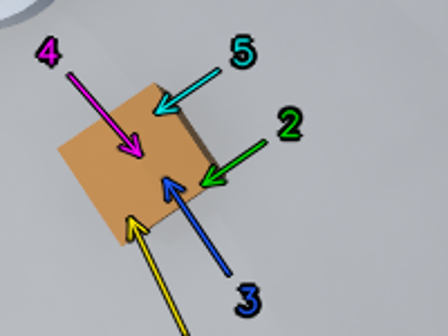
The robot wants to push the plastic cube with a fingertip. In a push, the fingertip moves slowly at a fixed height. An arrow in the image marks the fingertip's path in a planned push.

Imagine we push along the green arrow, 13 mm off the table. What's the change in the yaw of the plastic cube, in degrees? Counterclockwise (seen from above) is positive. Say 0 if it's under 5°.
-34
